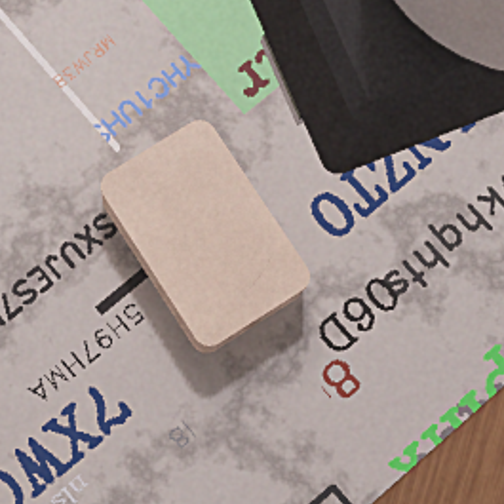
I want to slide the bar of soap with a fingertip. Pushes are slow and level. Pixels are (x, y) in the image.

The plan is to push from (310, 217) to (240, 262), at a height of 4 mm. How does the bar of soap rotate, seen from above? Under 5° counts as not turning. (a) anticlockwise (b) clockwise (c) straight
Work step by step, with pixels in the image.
In the image, it goes mostly left.
The center of mass is at (203, 237).
The push's line passes below the center of mass.
Pushing left, below the center of mass, turns it clockwise.
Answer: b
